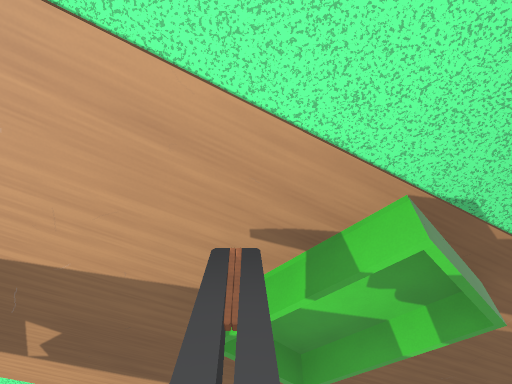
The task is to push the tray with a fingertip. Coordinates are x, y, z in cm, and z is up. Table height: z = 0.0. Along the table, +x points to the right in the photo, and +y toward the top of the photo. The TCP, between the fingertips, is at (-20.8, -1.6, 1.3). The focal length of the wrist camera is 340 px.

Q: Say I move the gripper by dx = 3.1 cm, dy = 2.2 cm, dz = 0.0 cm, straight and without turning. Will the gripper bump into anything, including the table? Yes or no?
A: No

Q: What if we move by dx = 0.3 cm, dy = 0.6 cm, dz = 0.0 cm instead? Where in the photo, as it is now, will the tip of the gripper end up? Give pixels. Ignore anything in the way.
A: (243, 240)

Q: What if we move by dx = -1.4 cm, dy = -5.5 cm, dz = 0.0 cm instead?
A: (212, 323)
